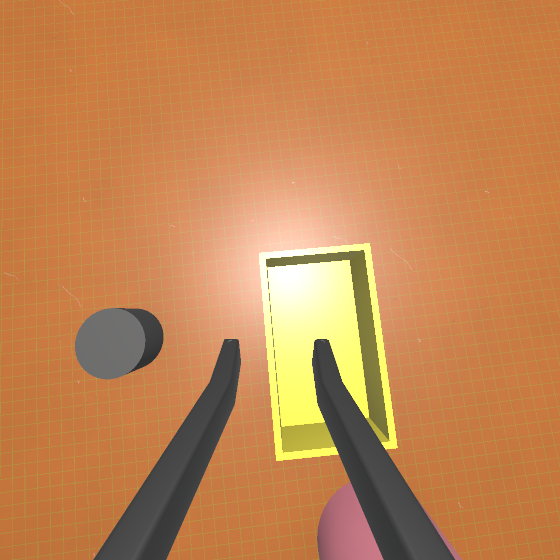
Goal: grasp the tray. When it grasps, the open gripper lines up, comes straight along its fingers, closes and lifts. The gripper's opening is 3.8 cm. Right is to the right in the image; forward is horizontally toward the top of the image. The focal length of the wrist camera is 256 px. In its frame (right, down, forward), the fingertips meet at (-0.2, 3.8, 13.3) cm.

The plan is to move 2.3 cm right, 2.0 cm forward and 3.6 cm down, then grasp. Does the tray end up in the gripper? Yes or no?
No
